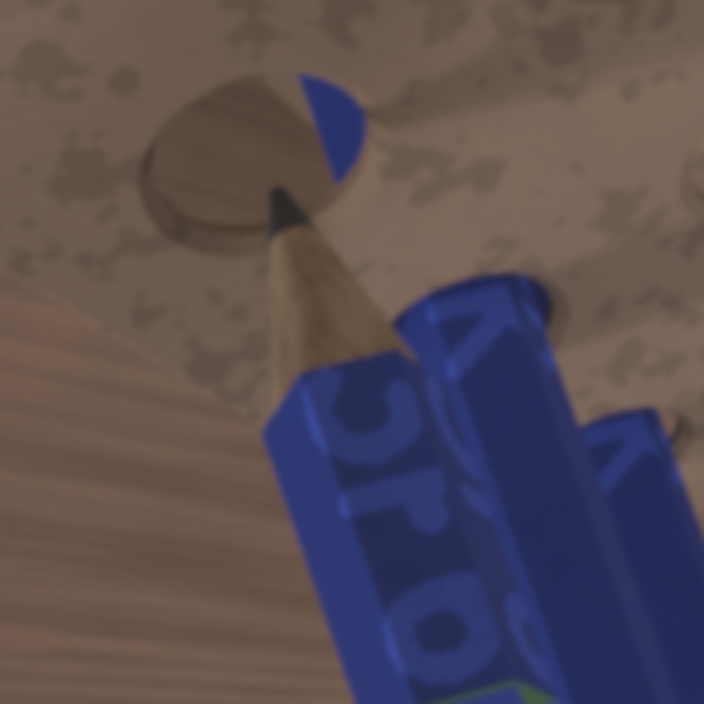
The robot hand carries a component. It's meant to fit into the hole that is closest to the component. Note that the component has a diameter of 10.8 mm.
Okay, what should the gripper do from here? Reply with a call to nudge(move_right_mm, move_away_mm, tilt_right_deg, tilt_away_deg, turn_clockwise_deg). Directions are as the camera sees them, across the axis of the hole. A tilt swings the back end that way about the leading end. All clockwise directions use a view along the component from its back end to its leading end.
nudge(-0.1, 0.7, 0, 0, 0)

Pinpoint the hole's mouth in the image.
(267, 170)

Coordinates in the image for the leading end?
(277, 192)

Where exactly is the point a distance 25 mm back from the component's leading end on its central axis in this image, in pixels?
(417, 590)

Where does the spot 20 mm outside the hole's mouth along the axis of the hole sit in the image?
(376, 484)

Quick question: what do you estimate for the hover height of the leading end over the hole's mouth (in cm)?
0.20 cm

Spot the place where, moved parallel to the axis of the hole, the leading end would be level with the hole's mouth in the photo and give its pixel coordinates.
(267, 161)

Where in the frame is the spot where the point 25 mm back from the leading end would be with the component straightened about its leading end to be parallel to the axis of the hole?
(415, 591)
